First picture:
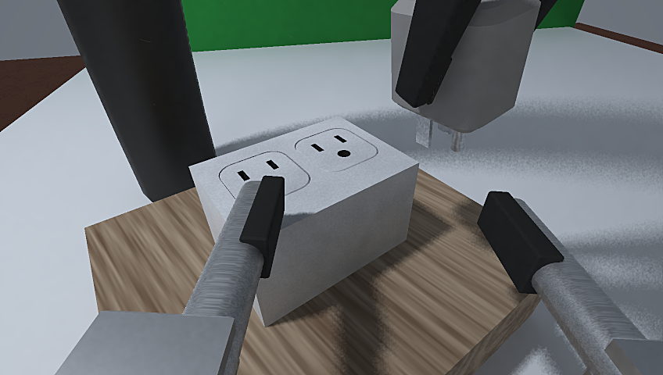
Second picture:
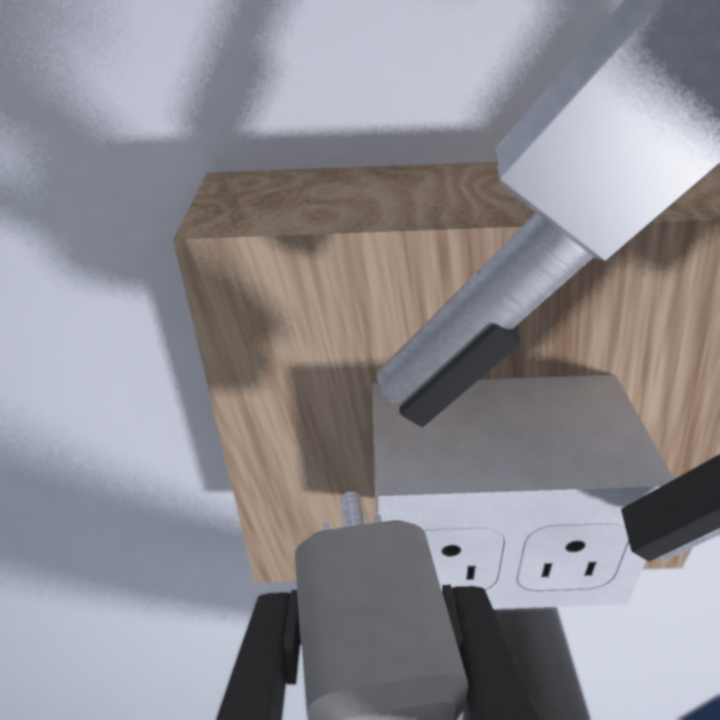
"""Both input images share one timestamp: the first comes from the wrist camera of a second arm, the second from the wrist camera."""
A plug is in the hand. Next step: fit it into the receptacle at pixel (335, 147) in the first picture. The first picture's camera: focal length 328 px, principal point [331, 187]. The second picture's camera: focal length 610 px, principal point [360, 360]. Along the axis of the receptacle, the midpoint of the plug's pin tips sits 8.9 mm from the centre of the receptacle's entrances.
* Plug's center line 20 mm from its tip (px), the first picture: [450, 95]
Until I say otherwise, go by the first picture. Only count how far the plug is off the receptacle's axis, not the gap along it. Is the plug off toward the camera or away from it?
toward
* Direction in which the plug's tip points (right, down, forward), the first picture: [0.13, 0.74, 0.66]
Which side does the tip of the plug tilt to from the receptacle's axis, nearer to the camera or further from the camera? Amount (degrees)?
5 deg further
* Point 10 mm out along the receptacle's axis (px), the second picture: [455, 595]
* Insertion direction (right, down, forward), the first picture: [0.02, 0.79, 0.61]
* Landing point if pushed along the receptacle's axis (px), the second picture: [350, 484]
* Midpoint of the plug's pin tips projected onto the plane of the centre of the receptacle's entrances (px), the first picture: [440, 162]
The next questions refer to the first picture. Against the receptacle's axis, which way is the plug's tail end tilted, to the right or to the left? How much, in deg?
6 deg left
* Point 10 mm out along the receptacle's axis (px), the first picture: [335, 127]
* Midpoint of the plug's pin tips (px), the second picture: [351, 512]
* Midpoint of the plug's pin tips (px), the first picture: [444, 143]
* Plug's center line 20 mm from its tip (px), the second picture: [363, 587]
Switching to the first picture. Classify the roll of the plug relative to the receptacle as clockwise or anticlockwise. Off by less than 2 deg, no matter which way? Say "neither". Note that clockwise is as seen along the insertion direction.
neither
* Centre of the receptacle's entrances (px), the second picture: [450, 563]
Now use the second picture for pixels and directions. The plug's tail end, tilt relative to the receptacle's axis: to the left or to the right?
Right
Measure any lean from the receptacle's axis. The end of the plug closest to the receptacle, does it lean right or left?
It leans left.
